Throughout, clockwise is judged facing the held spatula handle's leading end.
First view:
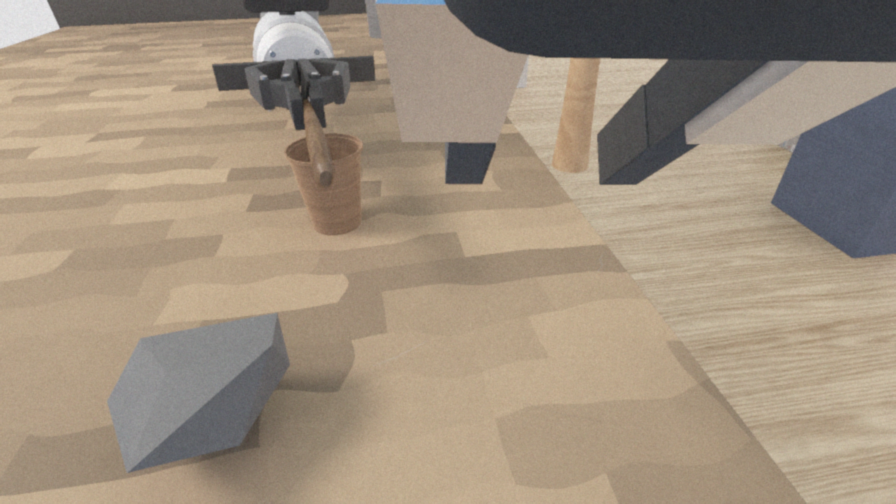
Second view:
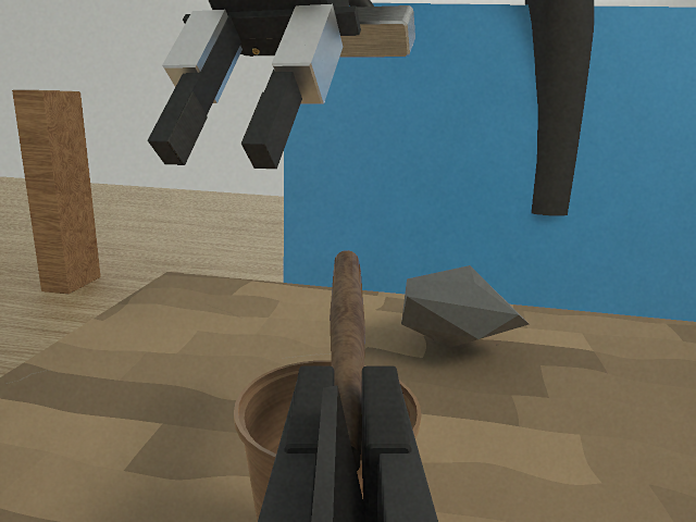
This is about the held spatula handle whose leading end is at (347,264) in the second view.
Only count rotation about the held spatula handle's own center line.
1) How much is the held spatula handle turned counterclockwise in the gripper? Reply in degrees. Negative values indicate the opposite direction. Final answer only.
-11
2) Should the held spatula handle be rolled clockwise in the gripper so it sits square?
no
